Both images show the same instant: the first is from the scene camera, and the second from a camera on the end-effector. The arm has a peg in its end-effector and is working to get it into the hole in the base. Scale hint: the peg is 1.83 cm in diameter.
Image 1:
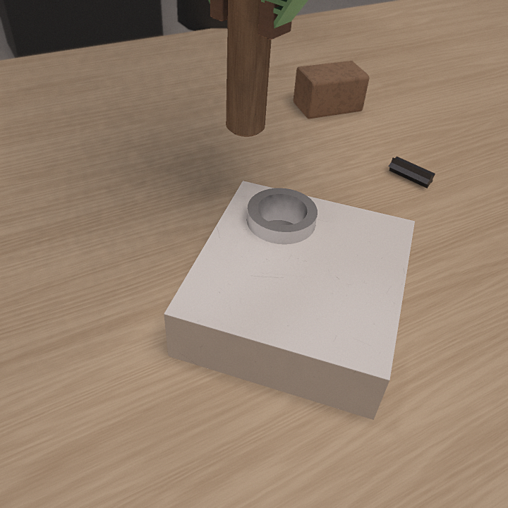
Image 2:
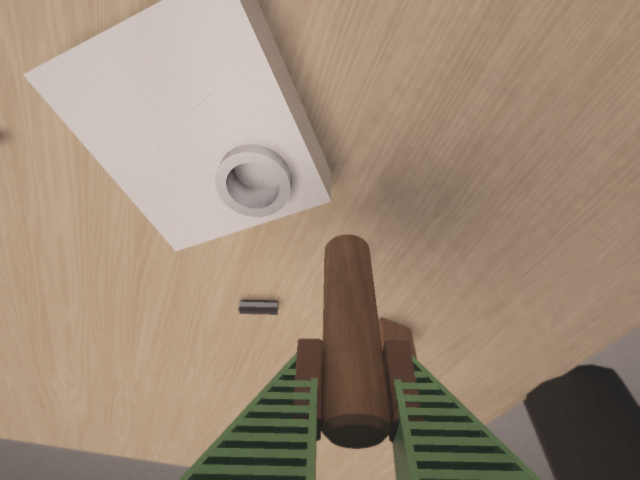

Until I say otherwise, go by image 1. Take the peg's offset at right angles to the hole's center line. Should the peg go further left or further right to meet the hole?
right
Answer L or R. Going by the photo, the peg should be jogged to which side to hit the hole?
R
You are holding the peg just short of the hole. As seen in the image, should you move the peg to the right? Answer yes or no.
Yes
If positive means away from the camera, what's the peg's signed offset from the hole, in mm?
+38.5 mm
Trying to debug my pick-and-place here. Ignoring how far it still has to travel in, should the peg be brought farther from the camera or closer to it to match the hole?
Closer
